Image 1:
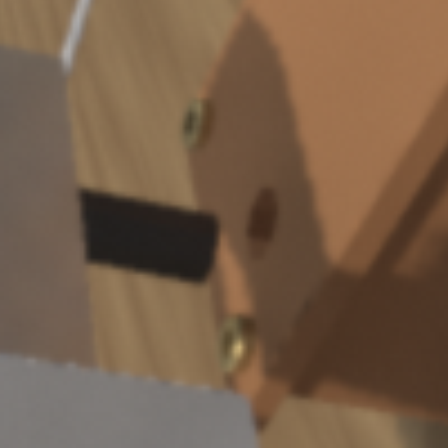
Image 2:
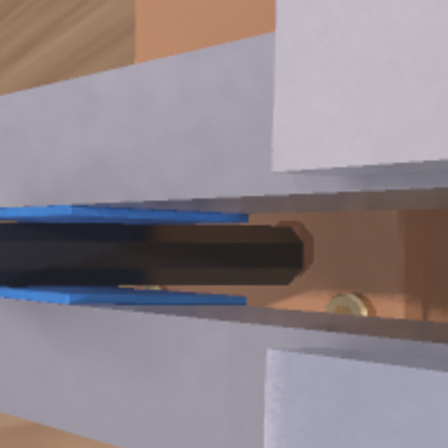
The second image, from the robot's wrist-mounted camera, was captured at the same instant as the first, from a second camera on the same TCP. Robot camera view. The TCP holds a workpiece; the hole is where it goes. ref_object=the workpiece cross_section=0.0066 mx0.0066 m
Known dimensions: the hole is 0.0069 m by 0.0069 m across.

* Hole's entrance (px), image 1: (261, 223)
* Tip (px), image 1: (206, 249)
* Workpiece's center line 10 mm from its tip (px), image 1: (102, 228)
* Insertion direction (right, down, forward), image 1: [0.97, 0.18, 0.15]
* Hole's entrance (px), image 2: (289, 249)
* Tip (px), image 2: (280, 255)
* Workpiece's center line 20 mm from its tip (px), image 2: (132, 254)
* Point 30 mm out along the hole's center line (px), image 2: (77, 248)
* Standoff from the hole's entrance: 0.0058 m
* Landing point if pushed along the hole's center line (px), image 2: (319, 255)
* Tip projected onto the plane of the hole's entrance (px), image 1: (265, 260)
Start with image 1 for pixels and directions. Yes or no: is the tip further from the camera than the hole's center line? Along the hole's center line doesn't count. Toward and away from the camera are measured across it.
No
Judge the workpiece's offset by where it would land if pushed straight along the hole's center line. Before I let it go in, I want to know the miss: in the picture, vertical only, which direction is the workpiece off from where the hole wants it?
Down
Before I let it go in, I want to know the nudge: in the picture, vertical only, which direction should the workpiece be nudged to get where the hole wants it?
Up
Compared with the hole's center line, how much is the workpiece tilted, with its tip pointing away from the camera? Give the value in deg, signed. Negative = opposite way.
-1.0
